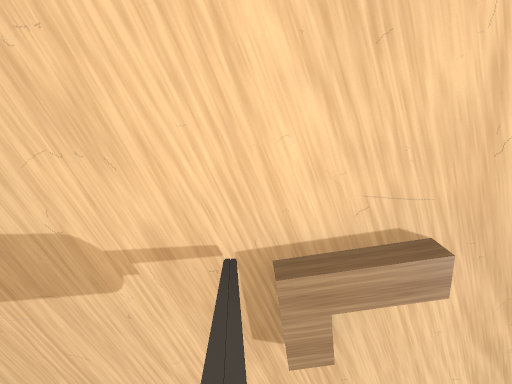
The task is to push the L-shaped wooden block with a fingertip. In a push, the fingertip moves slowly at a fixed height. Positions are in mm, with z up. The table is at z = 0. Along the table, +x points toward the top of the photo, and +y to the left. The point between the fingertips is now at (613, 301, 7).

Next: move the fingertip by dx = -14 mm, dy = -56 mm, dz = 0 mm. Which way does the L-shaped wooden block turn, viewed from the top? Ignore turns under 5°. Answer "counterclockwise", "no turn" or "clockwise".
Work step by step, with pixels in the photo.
The push goes from (230, 261) to (333, 281).
In the photo, it goes mostly right.
The center of mass is at (341, 295).
The push's line passes above the center of mass.
Pushing right, above the center of mass, turns it clockwise.
Answer: clockwise

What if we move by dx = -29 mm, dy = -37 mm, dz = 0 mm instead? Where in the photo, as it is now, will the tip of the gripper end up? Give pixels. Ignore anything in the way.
(297, 303)

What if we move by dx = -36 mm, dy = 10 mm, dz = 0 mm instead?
(215, 314)

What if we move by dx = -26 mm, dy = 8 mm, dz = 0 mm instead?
(218, 300)
